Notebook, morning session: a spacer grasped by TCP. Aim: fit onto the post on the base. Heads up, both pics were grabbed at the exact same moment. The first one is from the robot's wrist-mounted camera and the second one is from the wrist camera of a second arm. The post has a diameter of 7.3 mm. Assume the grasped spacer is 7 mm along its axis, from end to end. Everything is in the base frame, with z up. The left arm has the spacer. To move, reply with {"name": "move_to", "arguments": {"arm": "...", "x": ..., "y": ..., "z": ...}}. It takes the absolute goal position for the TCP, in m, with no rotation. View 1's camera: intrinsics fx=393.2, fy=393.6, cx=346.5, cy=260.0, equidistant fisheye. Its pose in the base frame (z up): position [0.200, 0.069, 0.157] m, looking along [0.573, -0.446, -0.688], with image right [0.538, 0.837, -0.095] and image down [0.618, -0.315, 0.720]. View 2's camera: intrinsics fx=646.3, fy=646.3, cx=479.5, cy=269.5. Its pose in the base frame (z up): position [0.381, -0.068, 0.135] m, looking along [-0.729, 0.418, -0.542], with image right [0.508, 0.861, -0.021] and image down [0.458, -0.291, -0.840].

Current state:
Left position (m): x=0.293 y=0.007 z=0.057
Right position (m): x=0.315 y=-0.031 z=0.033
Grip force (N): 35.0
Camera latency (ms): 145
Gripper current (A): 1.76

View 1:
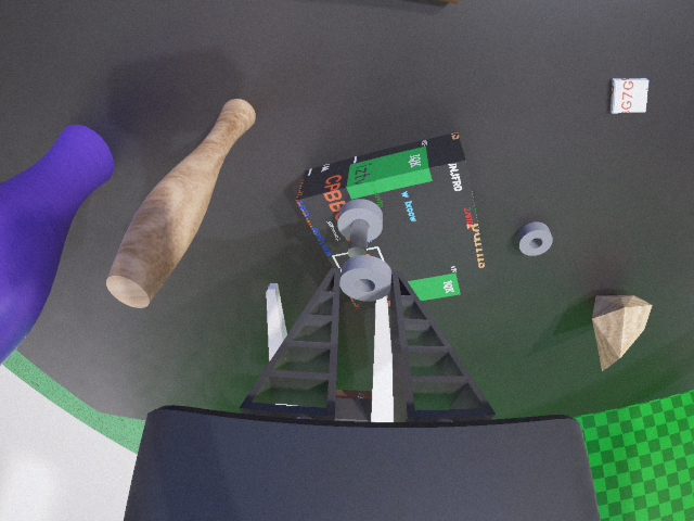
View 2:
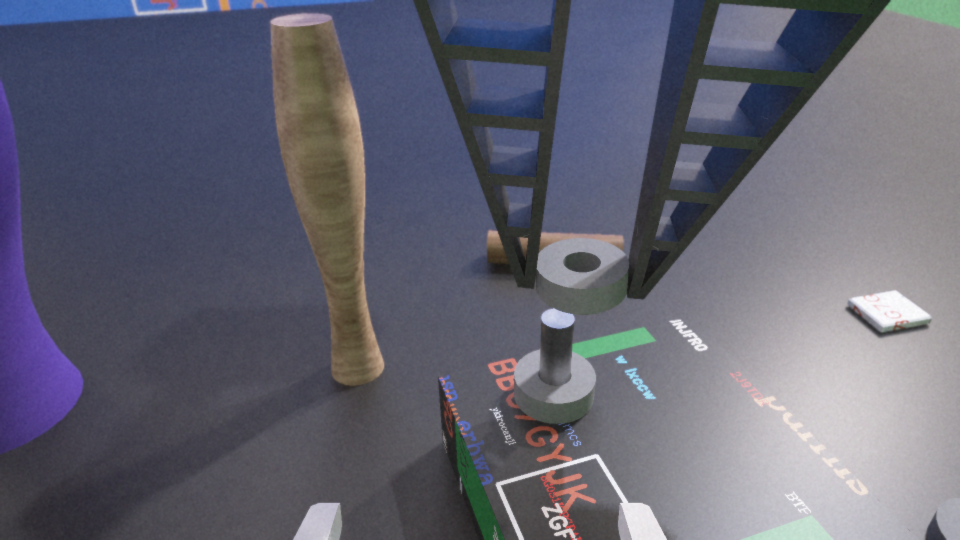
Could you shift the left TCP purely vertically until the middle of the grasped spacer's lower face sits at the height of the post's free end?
{"name": "move_to", "arguments": {"arm": "left", "x": 0.293, "y": 0.007, "z": 0.048}}
